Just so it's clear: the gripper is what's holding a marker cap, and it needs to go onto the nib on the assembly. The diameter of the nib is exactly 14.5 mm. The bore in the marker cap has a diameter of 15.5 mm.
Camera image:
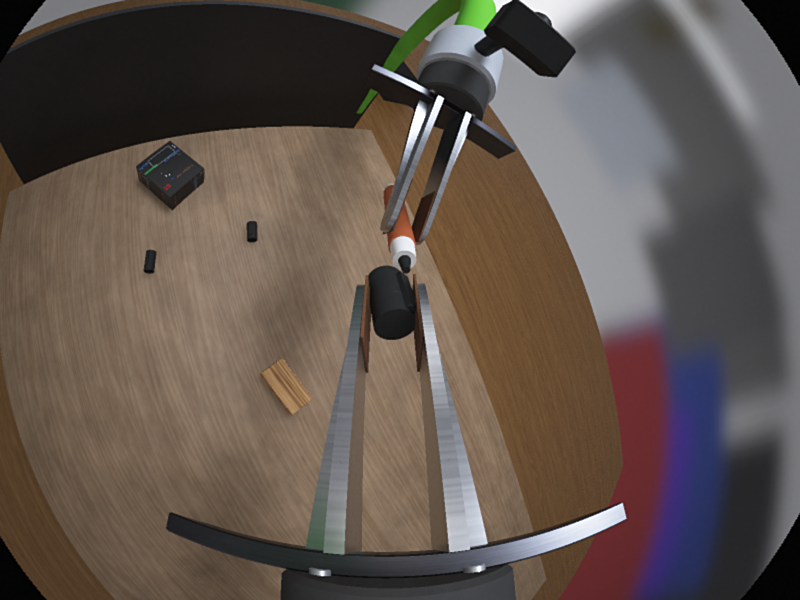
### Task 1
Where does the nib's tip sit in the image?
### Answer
(406, 270)
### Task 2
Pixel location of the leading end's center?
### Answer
(384, 280)
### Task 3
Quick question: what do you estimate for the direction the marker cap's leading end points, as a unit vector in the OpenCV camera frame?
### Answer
[-0.17, -0.64, 0.75]
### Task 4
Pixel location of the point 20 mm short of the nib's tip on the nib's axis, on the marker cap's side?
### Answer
(410, 295)
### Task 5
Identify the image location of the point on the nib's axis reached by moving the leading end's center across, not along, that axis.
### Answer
(408, 285)
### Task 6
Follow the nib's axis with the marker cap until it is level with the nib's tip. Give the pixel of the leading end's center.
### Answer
(383, 265)
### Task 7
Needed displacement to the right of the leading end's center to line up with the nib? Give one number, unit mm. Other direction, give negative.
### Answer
11
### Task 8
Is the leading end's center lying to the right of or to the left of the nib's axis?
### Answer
Left
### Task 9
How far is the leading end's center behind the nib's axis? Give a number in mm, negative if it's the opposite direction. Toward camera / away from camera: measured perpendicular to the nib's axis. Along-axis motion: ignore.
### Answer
-5
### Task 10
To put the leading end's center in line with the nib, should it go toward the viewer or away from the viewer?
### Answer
Away
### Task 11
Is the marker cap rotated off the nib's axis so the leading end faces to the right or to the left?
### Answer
Left
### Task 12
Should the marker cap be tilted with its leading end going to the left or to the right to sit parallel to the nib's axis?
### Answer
Right
